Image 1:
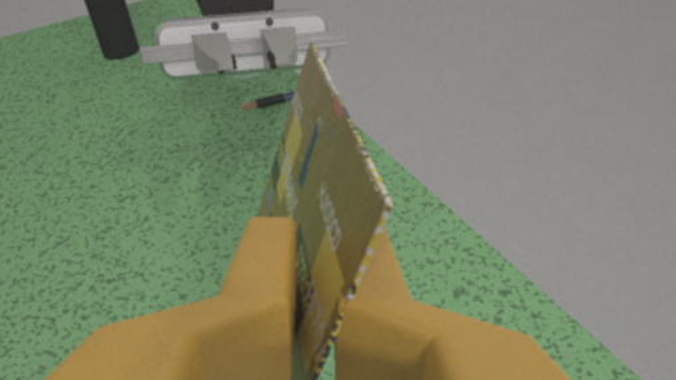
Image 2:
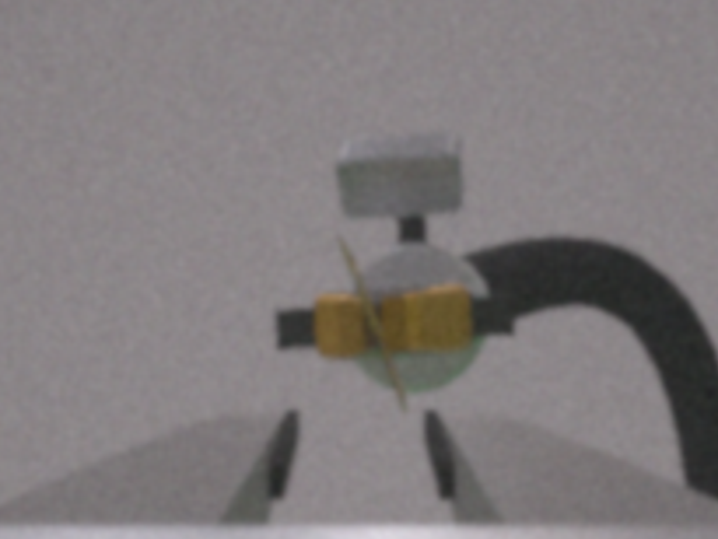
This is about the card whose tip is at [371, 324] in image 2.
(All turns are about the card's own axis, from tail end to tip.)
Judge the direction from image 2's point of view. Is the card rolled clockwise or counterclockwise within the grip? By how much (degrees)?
counterclockwise, 17.2°

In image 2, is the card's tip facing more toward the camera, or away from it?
toward
